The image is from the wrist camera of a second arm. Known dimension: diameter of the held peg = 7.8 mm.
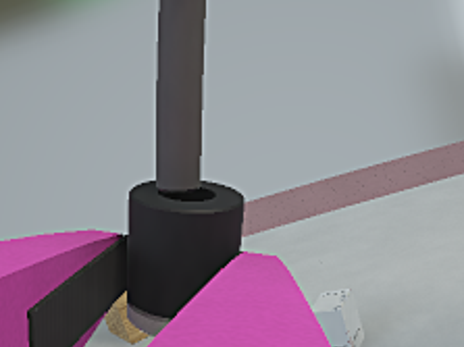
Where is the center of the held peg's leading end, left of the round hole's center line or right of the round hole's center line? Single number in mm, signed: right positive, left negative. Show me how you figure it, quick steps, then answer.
Tip at x=178, y=189, round hole at x=187, y=193
Gap along the axis ≈ 0.4 mm
Pushed straight in, it lands at x=178, y=191
Its miss has a component of 9.1 px left
Scale that way ≈ 5.77 px/mm
Offset = 9.1 / 5.77 = 1.6 mm
Answer: -1.6
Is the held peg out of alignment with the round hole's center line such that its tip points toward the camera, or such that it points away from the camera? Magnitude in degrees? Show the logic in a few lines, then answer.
If it were straight, the held peg would be seen about 75° from end-on
It's seen about 79° from end-on
Its tail end leans 79 - 75 = 4° away from the camera, so its tip points toward the camera
Answer: Toward, 4°
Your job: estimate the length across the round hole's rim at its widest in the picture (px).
58 px
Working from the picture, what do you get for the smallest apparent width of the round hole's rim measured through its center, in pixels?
16 px
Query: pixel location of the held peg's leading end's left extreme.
x=159, y=189
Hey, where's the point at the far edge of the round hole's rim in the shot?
x=187, y=185
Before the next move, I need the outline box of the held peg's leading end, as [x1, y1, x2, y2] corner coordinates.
[159, 185, 196, 193]
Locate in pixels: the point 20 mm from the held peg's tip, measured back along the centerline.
x=180, y=73
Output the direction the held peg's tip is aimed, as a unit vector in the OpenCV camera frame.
[-0.05, 0.95, 0.32]
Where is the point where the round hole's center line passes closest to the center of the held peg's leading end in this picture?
x=187, y=190
